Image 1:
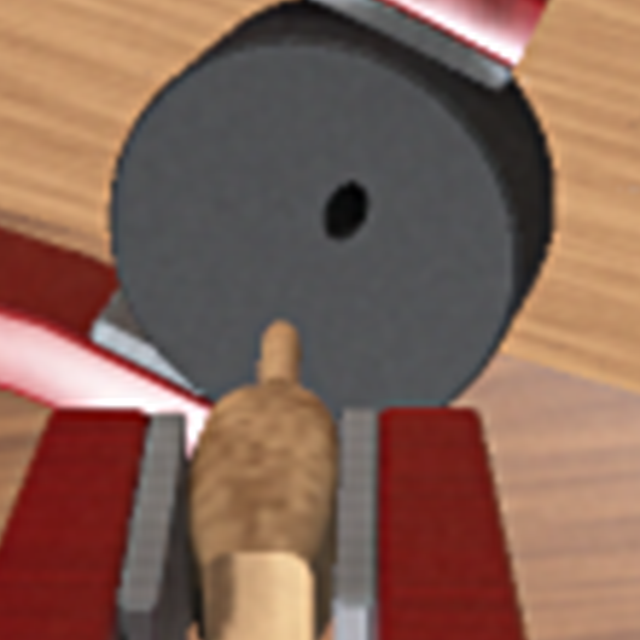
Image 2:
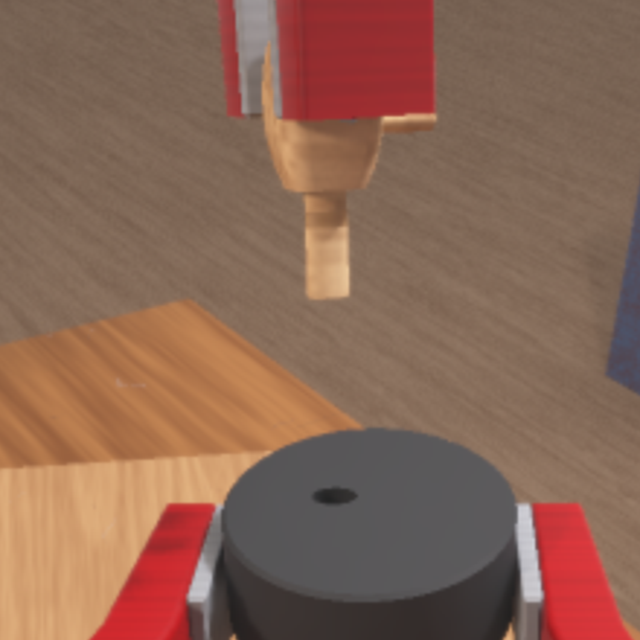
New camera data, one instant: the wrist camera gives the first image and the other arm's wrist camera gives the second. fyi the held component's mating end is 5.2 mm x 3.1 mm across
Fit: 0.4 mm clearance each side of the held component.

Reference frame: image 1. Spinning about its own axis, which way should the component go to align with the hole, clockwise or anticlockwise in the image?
It should go clockwise.

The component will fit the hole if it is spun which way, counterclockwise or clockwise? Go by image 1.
clockwise

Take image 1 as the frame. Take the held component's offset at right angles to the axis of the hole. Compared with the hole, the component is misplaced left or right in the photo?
Right

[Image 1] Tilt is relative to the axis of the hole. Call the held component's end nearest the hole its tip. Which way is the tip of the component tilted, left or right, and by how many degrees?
Left, 15 degrees

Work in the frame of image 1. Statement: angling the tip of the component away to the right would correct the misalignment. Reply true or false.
true

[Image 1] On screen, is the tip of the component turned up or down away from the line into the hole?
up

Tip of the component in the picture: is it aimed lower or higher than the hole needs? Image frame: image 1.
higher

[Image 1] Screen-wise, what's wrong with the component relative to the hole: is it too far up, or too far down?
It's too far down on the screen.

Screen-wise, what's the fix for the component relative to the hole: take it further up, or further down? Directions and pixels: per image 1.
Take it further up on the screen.

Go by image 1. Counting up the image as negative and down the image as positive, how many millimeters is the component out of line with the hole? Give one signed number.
+1.3 mm
